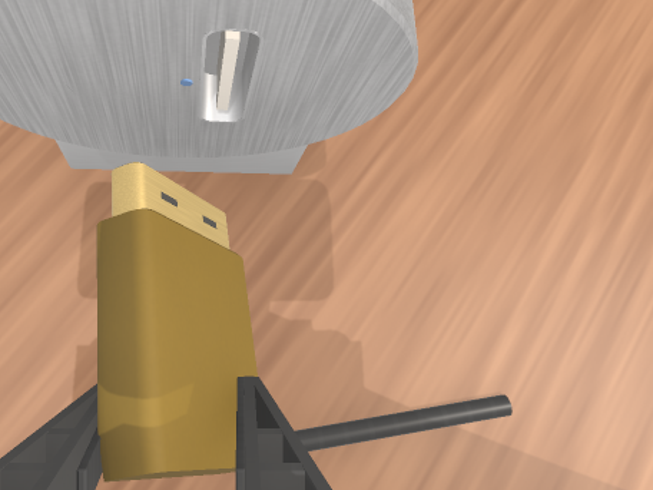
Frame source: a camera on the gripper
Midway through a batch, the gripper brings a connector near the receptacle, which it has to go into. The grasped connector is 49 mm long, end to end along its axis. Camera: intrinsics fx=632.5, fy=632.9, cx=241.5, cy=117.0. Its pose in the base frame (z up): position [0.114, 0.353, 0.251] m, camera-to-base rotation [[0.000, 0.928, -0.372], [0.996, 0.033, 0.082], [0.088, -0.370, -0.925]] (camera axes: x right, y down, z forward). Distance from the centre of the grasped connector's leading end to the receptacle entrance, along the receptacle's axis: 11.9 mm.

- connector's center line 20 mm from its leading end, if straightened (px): (169, 297)

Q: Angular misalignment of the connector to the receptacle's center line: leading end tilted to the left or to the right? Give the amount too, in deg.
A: 6° left
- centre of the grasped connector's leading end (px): (173, 194)

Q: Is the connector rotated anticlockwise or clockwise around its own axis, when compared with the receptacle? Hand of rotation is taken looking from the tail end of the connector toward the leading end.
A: anticlockwise

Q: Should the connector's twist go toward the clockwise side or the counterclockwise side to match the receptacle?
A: clockwise
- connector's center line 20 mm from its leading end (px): (180, 292)

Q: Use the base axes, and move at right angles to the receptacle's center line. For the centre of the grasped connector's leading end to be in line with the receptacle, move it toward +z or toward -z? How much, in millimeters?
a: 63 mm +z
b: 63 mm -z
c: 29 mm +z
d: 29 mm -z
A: c
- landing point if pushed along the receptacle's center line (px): (175, 139)

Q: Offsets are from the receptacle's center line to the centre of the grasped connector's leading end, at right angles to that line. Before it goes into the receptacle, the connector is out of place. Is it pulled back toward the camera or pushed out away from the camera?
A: Pushed out

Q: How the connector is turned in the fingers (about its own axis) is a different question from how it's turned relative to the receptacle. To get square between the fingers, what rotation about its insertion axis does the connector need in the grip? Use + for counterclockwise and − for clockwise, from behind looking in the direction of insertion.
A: -27°

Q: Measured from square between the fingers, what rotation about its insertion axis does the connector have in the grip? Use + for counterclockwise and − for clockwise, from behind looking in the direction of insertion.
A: 27°

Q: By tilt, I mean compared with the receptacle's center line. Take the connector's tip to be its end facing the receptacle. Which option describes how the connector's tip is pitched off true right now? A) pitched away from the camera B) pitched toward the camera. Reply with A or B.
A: A

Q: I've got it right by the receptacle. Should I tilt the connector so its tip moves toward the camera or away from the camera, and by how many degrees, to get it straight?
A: Tip toward the camera, 10°

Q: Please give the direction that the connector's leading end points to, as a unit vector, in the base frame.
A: [-0.98, -0.11, -0.17]

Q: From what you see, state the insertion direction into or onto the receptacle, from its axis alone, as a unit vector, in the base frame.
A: [-1.00, 0.00, 0.00]
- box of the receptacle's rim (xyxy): [201, 31, 258, 121]
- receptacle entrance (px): (226, 83)
